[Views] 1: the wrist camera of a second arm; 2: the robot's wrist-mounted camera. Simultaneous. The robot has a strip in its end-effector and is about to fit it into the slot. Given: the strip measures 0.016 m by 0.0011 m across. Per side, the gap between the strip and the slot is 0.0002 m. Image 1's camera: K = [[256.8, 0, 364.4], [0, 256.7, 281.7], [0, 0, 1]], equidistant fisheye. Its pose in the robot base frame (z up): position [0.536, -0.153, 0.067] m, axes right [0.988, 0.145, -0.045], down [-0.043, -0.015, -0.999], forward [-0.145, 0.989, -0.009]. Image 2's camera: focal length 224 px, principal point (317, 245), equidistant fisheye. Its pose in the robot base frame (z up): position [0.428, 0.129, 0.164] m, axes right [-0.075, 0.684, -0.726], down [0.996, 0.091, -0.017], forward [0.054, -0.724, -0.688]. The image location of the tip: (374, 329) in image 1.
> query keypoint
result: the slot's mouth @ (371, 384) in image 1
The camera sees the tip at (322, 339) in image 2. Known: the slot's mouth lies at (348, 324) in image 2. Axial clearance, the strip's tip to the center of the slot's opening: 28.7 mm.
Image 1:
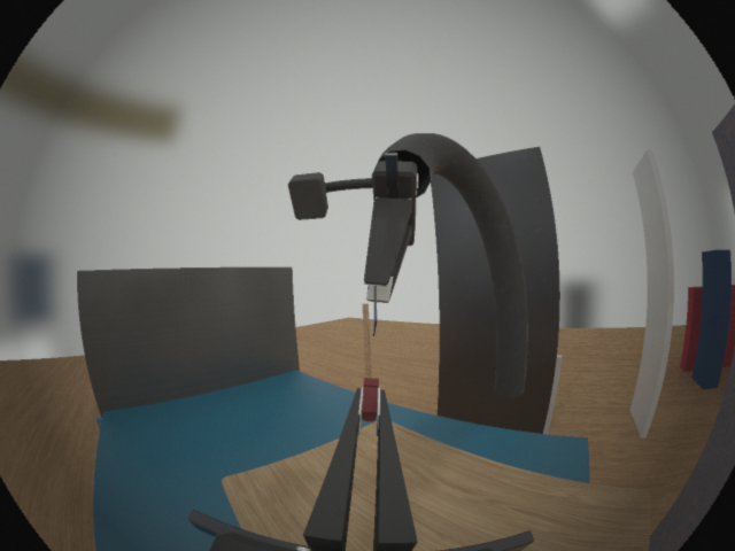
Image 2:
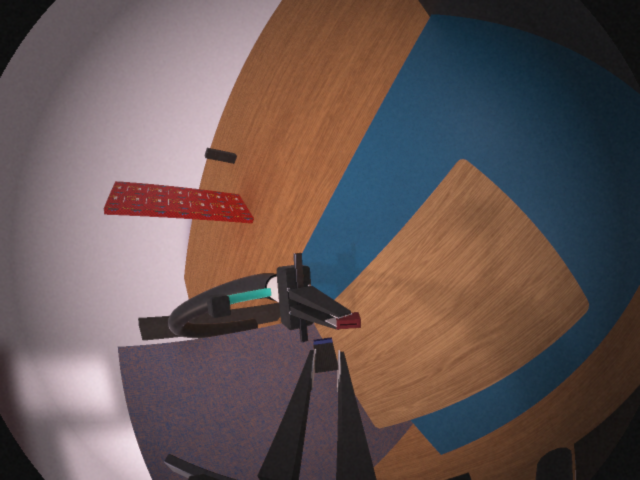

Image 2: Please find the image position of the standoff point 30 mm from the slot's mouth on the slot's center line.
(350, 337)

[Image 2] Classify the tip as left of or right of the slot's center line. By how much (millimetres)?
Left, 24.4 mm

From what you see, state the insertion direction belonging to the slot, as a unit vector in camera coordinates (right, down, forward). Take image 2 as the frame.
[0.07, -0.05, 1.00]

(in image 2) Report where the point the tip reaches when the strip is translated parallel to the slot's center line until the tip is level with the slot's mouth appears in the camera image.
(323, 326)

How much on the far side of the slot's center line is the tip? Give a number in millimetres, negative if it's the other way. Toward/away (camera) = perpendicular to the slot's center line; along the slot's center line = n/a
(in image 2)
0.8

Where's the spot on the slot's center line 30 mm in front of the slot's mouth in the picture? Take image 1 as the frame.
(373, 345)

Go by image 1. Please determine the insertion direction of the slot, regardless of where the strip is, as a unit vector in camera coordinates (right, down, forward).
[-0.07, 0.74, -0.67]

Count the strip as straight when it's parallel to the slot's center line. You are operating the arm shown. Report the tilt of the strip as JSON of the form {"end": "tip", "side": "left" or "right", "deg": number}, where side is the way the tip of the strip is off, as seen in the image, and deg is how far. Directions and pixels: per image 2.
{"end": "tip", "side": "left", "deg": 6.1}

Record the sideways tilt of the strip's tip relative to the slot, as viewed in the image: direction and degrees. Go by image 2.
Left, 6.1°

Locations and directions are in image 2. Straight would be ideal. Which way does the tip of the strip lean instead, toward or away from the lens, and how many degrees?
Away from the lens, 1.8°

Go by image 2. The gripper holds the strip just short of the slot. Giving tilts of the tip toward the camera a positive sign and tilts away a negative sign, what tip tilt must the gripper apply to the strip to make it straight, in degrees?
+1.8°

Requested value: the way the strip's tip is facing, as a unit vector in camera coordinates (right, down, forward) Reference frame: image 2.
[-0.04, -0.01, 1.00]

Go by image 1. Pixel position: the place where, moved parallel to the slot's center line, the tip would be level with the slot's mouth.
(372, 370)

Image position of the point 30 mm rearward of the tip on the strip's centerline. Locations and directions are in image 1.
(375, 296)

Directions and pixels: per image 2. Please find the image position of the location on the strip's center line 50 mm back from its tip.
(326, 369)

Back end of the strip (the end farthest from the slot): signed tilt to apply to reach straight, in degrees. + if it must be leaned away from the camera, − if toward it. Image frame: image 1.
-6.2°
